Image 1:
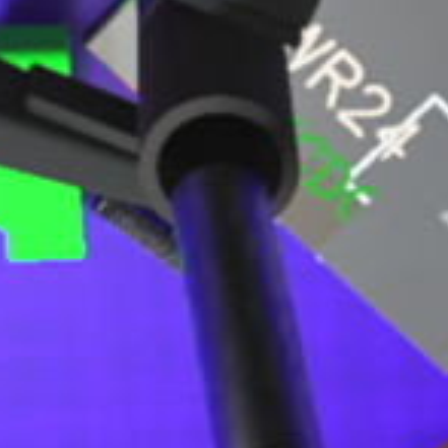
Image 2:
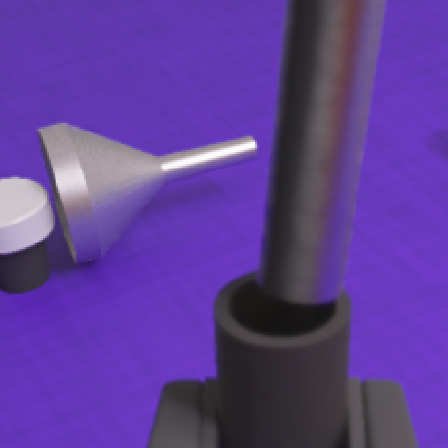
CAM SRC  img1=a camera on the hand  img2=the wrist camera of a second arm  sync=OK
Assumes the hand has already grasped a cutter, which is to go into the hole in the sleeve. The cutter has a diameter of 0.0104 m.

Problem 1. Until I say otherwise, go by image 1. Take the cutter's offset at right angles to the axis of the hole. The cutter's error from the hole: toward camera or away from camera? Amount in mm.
Away from camera, 2.1 mm.
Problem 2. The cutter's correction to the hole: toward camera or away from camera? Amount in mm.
Toward camera, 2.1 mm.
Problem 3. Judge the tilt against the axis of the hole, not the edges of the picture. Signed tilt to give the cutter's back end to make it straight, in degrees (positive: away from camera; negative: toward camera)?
-10°
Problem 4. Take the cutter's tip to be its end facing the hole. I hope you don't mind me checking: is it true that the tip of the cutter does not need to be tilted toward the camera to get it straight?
Yes
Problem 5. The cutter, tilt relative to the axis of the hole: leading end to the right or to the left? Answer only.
left
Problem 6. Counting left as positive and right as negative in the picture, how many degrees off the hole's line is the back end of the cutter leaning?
-5°
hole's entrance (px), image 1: (220, 169)
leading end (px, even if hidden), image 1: (218, 196)
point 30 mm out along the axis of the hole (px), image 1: (232, 342)
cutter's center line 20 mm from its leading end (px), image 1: (245, 333)
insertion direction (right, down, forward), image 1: [-0.10, -0.73, 0.68]
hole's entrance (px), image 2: (282, 305)
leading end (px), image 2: (299, 291)
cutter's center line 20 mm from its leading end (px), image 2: (319, 129)
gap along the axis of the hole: 1.6 mm
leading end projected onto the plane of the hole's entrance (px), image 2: (299, 302)
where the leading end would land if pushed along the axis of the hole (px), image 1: (218, 187)
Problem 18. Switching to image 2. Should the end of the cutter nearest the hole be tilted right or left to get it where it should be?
right
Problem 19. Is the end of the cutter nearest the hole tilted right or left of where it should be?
left
